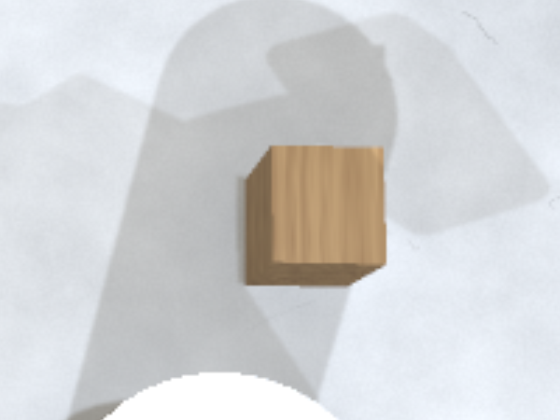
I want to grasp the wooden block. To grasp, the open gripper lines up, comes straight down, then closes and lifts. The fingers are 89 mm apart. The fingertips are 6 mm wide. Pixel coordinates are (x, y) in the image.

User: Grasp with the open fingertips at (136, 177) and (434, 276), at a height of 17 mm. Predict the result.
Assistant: It's held firmly, and lifts cleanly.
